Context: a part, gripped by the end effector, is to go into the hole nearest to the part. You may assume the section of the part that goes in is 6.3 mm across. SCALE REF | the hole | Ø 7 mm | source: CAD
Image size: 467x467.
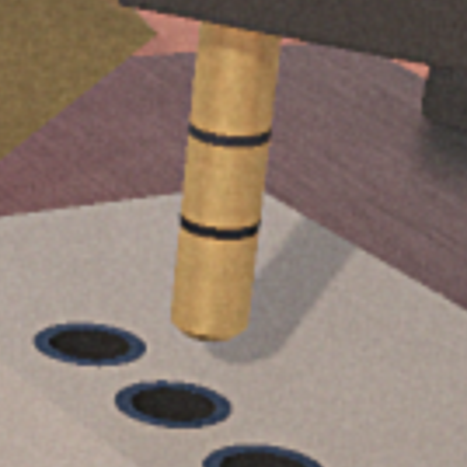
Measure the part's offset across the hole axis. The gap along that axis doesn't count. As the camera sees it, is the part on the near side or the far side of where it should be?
the far side
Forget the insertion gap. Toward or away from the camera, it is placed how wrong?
Too far away from the camera
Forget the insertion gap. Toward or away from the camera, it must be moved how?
Toward the camera
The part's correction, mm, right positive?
-2.2 mm
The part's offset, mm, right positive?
2.2 mm
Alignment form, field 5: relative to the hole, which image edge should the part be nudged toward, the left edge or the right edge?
Left edge
